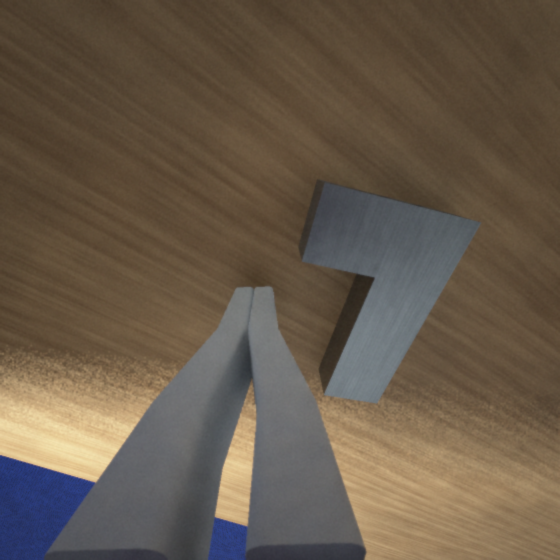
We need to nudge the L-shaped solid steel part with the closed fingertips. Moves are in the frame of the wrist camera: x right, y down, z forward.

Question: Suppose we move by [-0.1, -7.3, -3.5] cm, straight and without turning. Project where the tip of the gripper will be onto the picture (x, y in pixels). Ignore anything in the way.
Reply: [239, 66]

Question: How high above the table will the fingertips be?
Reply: 0.8 cm

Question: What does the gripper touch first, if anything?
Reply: Nothing
